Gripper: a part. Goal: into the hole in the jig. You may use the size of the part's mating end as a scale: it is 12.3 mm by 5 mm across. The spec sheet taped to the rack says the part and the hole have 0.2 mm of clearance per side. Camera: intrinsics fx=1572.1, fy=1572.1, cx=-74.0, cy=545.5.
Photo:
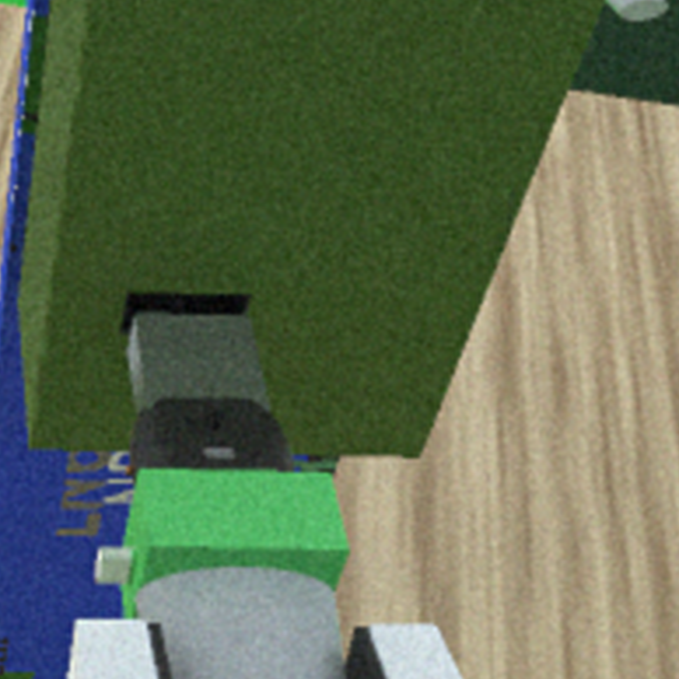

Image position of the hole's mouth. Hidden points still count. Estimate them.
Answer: x=184, y=314

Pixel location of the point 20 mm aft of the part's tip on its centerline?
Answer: x=211, y=467

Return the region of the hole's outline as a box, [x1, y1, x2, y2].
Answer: [122, 294, 248, 335]

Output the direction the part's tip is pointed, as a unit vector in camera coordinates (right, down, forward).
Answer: [-0.01, -0.76, 0.65]

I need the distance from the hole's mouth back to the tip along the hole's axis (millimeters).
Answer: 2.7

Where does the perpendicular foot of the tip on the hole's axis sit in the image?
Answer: x=187, y=331

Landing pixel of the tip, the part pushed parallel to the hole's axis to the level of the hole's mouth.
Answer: x=184, y=314

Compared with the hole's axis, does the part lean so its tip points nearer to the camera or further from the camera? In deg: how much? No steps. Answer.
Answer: 0 deg
